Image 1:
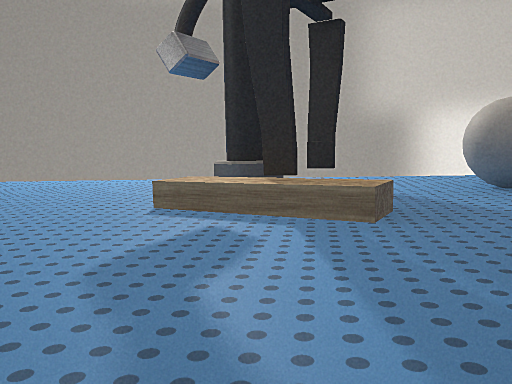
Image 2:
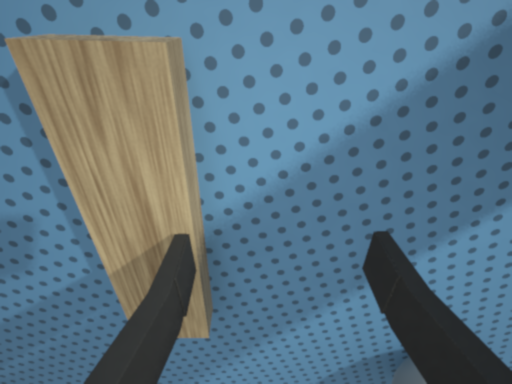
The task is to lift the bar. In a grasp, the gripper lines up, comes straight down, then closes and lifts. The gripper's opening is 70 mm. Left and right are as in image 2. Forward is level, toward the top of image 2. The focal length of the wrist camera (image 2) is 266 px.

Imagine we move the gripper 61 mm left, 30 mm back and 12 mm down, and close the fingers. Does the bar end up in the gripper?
Yes
